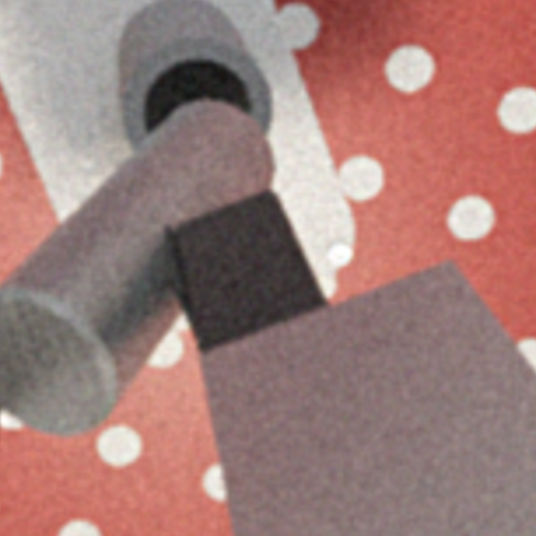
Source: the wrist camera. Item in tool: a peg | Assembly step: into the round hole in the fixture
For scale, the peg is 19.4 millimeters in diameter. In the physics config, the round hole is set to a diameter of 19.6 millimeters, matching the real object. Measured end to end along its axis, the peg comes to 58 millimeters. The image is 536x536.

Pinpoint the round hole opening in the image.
[197, 111]

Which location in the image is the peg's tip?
[218, 155]

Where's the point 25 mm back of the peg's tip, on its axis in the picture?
[153, 230]

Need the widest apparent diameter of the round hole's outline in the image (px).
110

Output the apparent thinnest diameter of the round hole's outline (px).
105

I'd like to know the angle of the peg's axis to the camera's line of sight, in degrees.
33

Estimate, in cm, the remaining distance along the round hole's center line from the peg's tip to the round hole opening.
2.5 cm

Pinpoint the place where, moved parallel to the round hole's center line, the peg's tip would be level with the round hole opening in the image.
[202, 110]

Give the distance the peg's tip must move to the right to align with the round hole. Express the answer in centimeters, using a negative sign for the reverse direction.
-0.1

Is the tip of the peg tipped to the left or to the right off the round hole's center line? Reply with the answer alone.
right

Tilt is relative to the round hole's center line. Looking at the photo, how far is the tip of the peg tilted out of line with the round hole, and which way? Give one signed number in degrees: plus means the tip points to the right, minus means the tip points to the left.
28°

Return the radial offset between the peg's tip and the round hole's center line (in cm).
0.1
